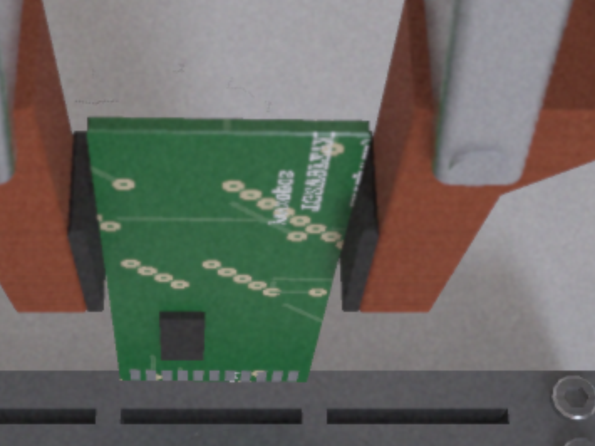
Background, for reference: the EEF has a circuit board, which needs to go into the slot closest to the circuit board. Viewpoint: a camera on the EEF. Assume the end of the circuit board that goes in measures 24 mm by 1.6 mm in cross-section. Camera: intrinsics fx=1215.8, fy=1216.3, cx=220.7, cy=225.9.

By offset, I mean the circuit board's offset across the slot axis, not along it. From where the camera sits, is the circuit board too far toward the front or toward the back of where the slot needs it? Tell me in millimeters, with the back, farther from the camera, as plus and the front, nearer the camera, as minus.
+2.4 mm

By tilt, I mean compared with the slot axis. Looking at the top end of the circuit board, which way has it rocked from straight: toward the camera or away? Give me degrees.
Away from the camera, 2°

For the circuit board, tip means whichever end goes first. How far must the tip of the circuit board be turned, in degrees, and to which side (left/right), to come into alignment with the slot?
2 degrees, right

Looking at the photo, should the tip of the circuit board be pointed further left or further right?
It should be pointed further right.

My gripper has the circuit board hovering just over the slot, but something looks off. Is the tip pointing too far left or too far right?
Too far left.
